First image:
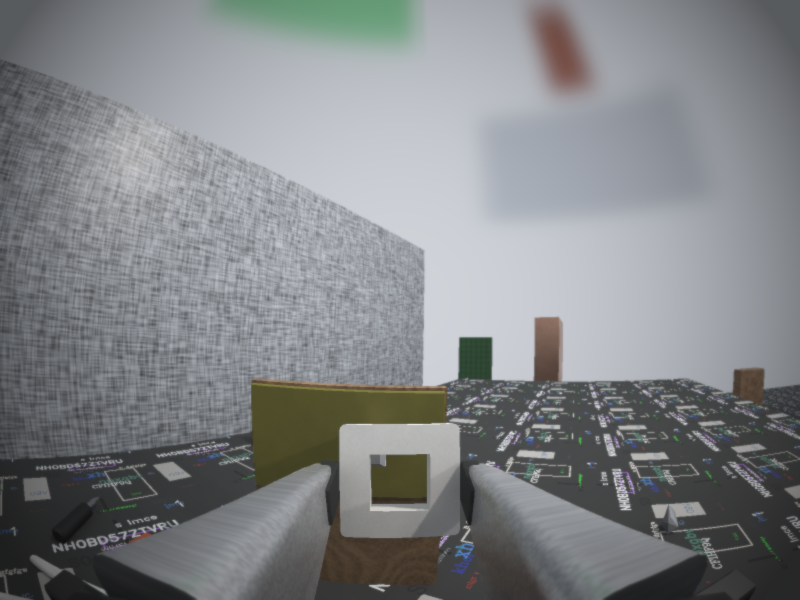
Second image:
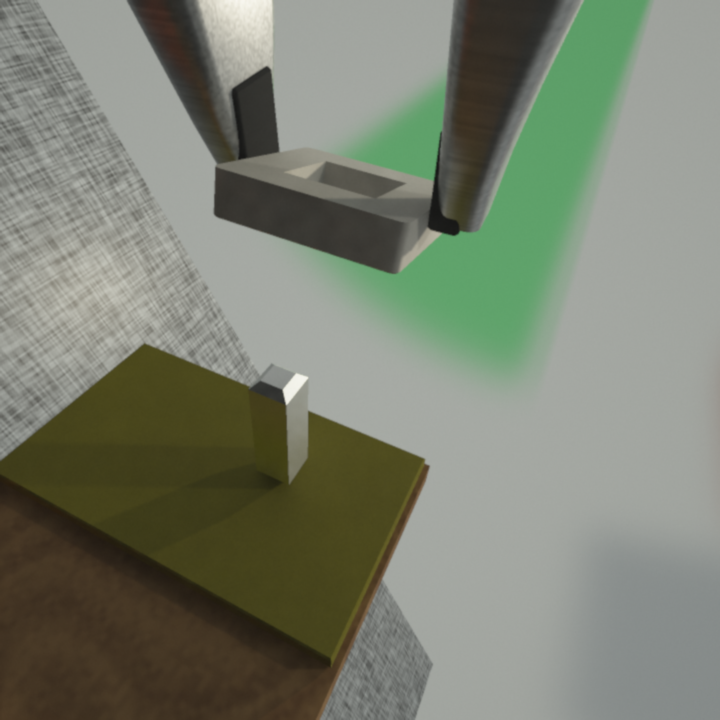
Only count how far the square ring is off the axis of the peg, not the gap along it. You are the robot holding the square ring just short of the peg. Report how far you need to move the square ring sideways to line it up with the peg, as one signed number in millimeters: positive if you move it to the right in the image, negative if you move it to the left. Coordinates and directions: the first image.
-9 mm
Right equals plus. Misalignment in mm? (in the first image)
9 mm
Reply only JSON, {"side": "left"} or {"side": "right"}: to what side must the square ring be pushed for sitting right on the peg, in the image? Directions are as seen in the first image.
{"side": "left"}
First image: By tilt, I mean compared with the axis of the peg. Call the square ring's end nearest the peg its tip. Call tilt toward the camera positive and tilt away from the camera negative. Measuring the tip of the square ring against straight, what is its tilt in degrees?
-13°
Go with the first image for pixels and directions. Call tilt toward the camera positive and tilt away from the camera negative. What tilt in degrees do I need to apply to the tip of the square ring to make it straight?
+13°
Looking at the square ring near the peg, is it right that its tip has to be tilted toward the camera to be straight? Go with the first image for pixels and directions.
Yes
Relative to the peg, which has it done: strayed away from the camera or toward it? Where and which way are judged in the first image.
toward
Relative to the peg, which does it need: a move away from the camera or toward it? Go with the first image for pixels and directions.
away
